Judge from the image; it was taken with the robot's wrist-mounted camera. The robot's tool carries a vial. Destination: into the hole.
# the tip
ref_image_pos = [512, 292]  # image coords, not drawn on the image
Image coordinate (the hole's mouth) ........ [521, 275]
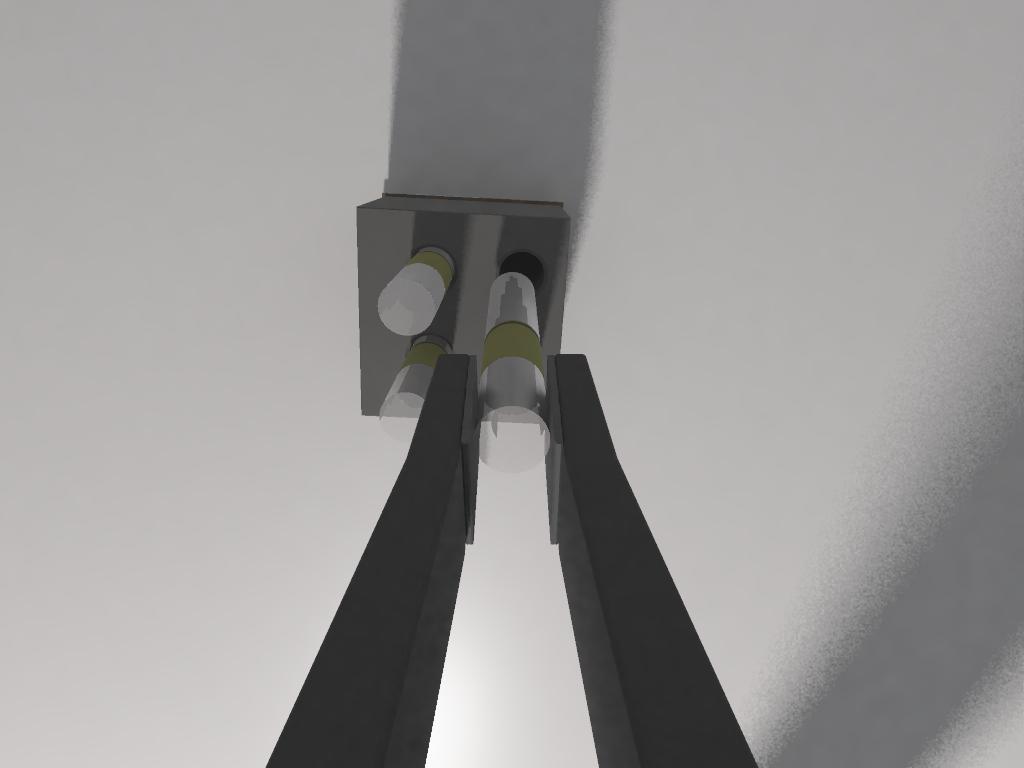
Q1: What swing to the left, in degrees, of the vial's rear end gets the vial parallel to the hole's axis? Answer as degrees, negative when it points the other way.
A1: 0
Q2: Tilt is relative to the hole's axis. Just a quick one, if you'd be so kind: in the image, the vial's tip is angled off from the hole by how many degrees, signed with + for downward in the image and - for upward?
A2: -4°
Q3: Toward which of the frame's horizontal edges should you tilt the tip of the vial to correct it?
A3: Toward the bottom edge
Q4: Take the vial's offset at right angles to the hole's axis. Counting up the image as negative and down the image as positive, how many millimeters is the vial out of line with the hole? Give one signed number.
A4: +4 mm
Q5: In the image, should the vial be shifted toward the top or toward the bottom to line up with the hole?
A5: Toward the top
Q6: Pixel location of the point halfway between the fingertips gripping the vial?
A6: [512, 403]
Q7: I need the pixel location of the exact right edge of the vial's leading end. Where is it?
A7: [532, 292]
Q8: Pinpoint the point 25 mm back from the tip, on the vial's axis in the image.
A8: [512, 319]
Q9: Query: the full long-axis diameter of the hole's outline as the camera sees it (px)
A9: 46 px
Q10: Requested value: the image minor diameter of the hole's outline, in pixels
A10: 45 px
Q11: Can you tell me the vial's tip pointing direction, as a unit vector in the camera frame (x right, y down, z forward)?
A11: [0.00, -0.40, 0.92]
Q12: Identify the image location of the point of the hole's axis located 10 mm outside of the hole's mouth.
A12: [522, 281]
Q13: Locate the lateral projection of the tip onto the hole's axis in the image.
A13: [522, 278]
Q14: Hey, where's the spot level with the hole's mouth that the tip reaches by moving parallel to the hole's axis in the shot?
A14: [512, 289]
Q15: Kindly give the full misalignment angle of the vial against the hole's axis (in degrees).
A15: 4 degrees
